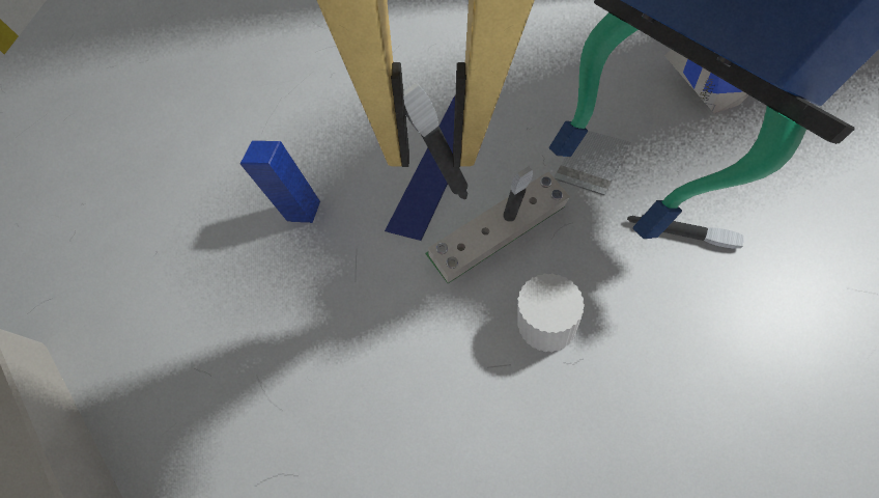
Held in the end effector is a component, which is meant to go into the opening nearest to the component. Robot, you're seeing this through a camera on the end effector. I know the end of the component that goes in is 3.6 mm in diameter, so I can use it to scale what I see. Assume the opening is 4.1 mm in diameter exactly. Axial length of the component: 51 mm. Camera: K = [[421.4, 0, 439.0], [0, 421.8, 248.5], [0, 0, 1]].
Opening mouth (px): (461, 247)
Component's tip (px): (465, 197)
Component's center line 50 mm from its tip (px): (410, 93)
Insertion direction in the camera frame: [0.02, 0.32, 0.95]
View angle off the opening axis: 19°
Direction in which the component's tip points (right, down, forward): [0.37, 0.53, 0.76]
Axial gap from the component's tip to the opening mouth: 4.88 cm
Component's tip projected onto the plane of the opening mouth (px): (461, 240)
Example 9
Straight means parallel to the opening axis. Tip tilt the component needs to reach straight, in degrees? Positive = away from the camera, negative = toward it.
+14°
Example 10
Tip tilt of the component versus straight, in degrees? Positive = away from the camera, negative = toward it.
-14°
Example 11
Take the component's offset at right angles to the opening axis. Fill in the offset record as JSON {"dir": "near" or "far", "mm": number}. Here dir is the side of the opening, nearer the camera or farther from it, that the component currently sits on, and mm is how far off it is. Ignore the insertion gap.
{"dir": "far", "mm": 3.2}
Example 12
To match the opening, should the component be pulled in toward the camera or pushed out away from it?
Pulled in
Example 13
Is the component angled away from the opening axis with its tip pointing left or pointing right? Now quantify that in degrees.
Right, 22°
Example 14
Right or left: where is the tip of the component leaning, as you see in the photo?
right
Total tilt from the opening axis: 26°
